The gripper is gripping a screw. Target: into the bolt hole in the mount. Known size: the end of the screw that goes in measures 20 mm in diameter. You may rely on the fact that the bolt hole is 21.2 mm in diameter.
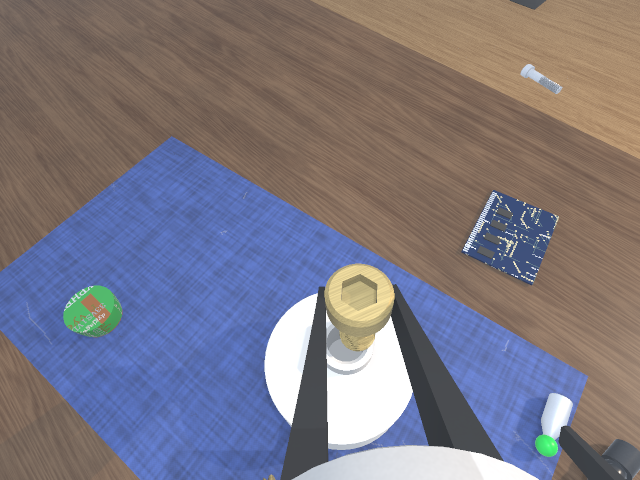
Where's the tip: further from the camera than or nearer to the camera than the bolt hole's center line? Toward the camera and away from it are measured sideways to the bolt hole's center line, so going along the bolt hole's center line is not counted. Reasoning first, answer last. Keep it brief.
Tip at [357, 334], bolt hole at [345, 341]
Gap along the axis ≈ 0.5 mm
Pushed straight in, it lands at [357, 334]
Its miss has a component of 7.9 px further from the camera
Scale that way ≈ 1.77 px/mm
Offset = 7.9 / 1.77 = 4.5 mm
Answer: further
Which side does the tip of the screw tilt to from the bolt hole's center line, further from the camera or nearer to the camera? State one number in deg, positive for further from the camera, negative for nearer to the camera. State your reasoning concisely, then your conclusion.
If it were straight, the screw would be seen about 19° from end-on
It's seen about 20° from end-on
Its upper end leans 20 - 19 = 1° further from the camera, so its tip points nearer to the camera
Answer: -1
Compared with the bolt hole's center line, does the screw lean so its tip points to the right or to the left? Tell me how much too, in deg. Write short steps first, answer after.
Tip at [357, 334]
50 mm back along its center line: [359, 295]
If it were straight, that would be at [362, 298]
The difference has a component of 3.4 px to the left
At about 2.25 px/mm, that's 3.4 / 2.25 = 1.5 mm
Its upper end leans asin(1.5 / 50) = 2° that way, so its tip points to the right
Answer: 2° right
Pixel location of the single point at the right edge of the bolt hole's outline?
[365, 343]
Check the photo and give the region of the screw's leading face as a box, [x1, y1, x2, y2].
[340, 319, 373, 350]
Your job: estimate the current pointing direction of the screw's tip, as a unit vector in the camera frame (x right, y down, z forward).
[0.07, 0.56, 0.83]
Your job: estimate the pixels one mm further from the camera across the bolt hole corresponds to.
1.8
